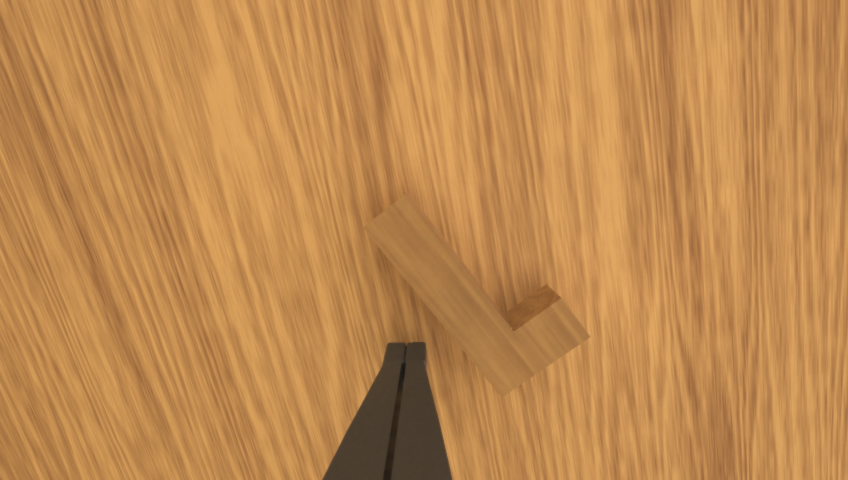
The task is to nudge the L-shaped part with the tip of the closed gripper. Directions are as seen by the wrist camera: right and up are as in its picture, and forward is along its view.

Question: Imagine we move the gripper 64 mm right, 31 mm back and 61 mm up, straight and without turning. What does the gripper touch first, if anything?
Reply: The L-shaped part

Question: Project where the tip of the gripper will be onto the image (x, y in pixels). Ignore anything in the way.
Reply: [584, 211]

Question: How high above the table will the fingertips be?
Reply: 25 mm
